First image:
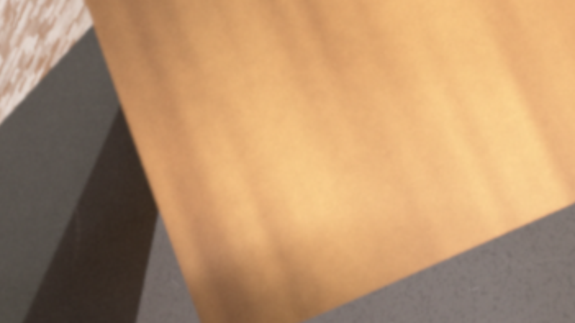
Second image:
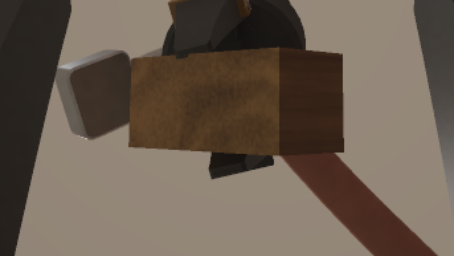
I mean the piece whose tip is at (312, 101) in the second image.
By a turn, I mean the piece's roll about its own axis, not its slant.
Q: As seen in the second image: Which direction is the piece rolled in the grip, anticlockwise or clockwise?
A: clockwise
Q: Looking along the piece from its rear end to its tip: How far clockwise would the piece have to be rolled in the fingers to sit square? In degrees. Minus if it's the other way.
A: +23
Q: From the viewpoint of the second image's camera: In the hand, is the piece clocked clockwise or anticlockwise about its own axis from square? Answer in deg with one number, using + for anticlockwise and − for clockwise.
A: -23
